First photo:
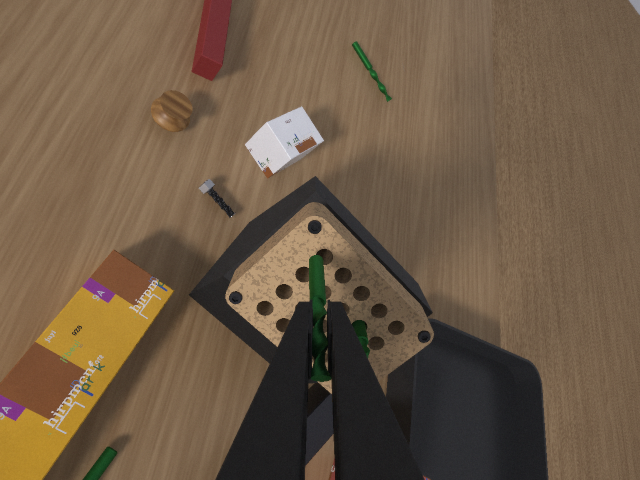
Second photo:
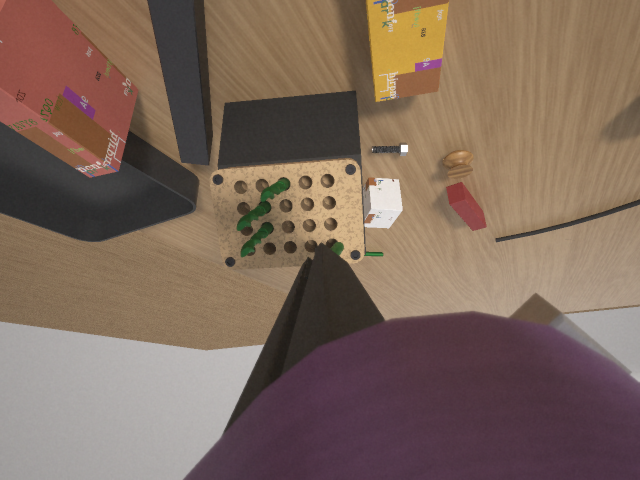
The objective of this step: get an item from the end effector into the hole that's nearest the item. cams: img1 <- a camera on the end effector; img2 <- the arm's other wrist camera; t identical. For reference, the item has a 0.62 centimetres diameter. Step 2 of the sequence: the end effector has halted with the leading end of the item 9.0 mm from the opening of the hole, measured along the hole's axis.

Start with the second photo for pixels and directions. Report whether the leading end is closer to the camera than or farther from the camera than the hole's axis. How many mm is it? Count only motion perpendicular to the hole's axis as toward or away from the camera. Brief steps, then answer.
The second photo: leading end at (338, 246), hole at (332, 244)
The first photo: leading end at (316, 260), hole at (324, 257)
Let g be the gap along the axis, d the offset away from the second photo's camera, and s the offset to the right in the second photo
s ≈ 3.9 mm
In the second photo it looks 0.6 mm out along the axis: 0.27 g + 0.96 d - 0.03 s = 0.6
In the first photo it looks 1.3 mm out along the axis: 0.39 g - 0.48 d - 0.79 s = 1.3
Solving: g = 9.0 mm, d = -1.8 mm
Answer: closer, 1.8 mm

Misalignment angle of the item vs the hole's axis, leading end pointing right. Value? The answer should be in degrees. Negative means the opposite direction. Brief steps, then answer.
Leading end at (338, 246)
10 mm back along its center line: (336, 250)
If it were straight, that would be at (338, 251)
The difference has a component of 2.5 px left
At about 1.84 px/mm, that's 2.5 / 1.84 = 1.4 mm
Its rear end leans asin(1.4 / 10) = 8° that way, so its leading end points right
Answer: 8

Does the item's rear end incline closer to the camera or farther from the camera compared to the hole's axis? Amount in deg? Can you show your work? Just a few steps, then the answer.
Leading end at (338, 246)
10 mm back along its center line: (336, 250)
If it were straight, that would be at (338, 251)
The difference has a component of 1.1 px closer to the camera
At about 1.76 px/mm, that's 1.1 / 1.76 = 0.6 mm
Its rear end leans asin(0.6 / 10) = 3° that way, so its leading end points farther from the camera
Answer: closer, 3°
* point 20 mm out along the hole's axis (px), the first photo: (325, 276)
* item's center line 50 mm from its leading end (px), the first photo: (319, 341)
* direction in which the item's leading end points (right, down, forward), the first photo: [-0.03, -0.48, 0.87]
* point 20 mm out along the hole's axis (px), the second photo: (330, 254)
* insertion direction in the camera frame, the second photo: [0.07, -0.26, 0.96]
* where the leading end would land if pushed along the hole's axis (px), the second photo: (339, 242)
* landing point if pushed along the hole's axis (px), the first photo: (316, 252)
